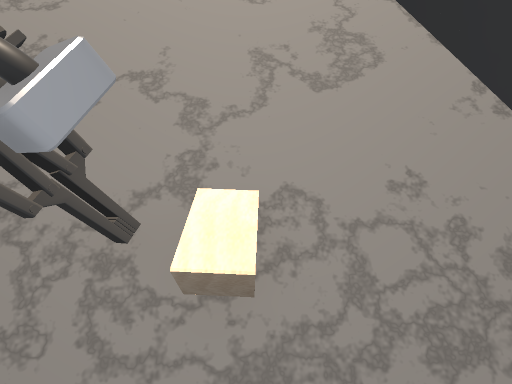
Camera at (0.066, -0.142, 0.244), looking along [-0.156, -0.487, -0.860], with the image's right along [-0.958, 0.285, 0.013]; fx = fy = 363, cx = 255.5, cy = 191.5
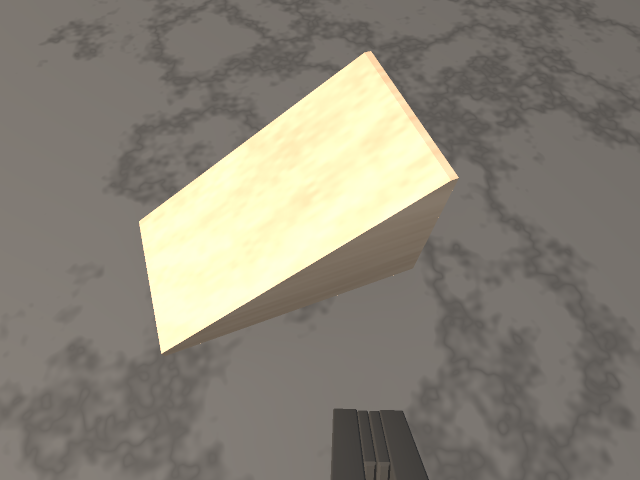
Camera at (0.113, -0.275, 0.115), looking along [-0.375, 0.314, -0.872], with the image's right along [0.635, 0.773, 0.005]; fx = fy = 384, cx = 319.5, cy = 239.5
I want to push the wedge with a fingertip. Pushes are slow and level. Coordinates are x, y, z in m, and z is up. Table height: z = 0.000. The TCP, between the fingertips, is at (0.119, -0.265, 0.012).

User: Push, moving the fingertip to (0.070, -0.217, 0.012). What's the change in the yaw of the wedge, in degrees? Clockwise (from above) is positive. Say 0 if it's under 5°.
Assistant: -31
